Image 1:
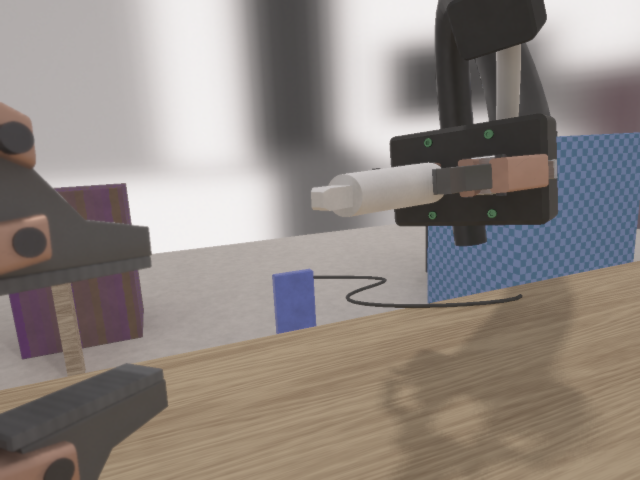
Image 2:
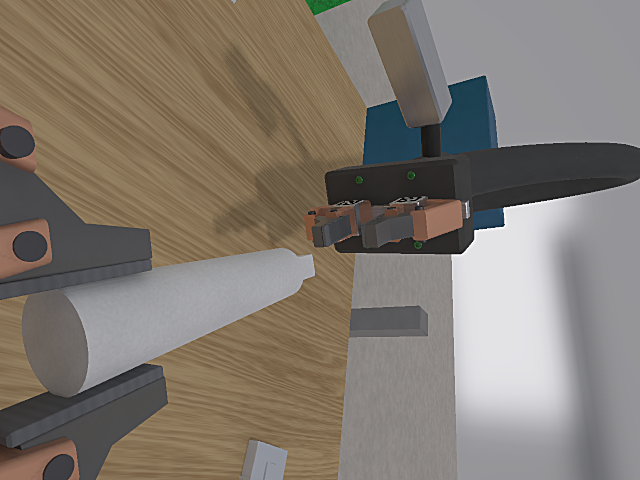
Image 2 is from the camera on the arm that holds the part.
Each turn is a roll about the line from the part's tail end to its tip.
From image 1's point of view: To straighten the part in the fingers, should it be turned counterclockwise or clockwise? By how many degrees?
counterclockwise, 5°

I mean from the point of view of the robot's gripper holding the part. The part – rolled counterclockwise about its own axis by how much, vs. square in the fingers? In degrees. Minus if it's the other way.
5
